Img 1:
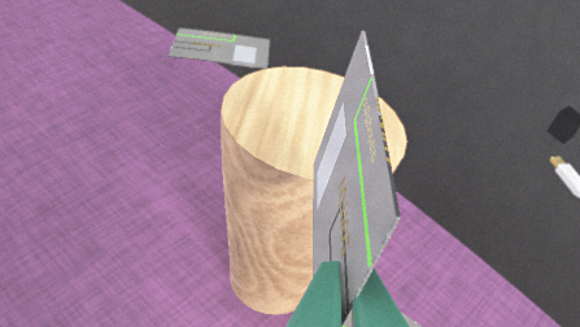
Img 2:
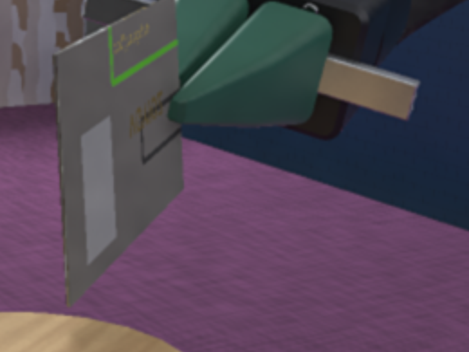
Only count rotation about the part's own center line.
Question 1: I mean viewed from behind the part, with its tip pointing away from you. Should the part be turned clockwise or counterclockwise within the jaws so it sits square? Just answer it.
Counterclockwise
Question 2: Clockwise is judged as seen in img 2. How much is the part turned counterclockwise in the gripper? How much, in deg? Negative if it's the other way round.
16
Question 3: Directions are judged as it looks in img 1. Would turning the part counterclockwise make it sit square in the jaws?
Yes
